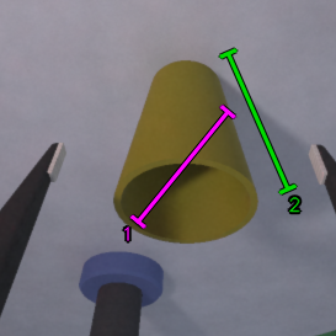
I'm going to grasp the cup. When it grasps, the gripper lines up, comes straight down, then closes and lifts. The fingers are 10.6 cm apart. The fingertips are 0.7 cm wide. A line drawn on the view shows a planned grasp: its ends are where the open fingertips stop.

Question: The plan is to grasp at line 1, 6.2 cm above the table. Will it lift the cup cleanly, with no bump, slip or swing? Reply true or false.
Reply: true
